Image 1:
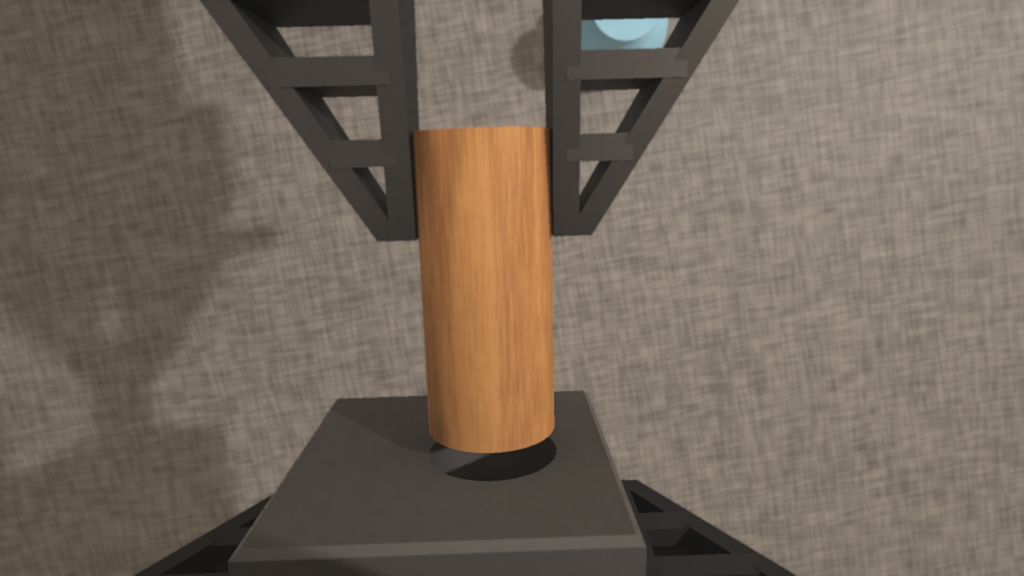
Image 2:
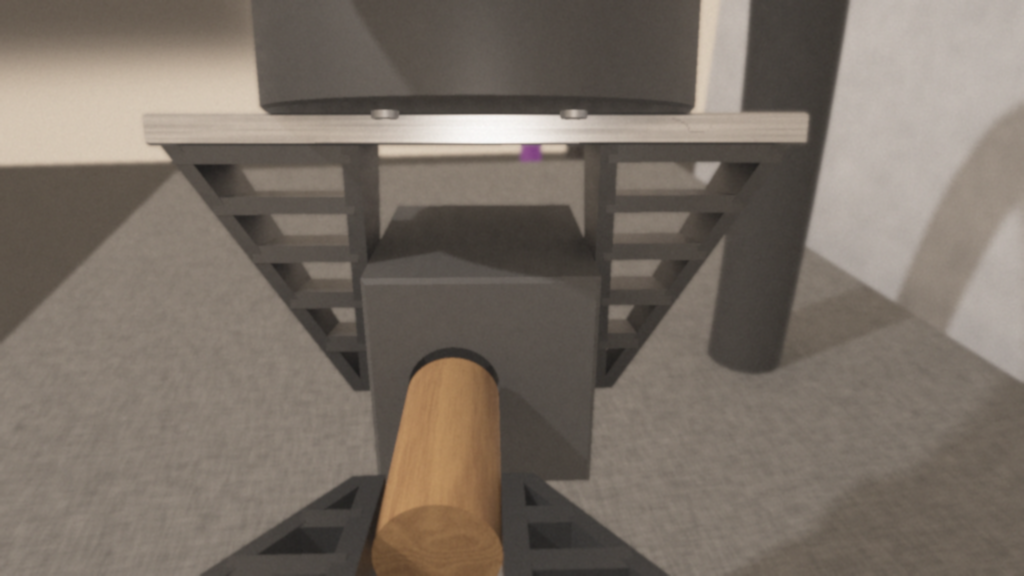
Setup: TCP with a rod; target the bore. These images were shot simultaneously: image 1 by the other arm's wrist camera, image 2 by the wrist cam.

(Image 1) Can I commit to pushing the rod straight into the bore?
Yes. It's lined up and straight, so push it straight in.
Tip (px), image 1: (491, 425)
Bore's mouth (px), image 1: (492, 450)
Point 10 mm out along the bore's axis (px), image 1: (490, 382)
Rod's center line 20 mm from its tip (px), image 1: (487, 284)
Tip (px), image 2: (453, 398)
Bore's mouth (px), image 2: (454, 388)
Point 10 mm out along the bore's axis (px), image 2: (451, 416)
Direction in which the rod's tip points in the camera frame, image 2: [-0.03, -0.37, 0.93]
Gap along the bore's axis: 3.7 mm
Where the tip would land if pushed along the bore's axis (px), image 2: (454, 388)
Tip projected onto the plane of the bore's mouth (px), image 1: (492, 449)
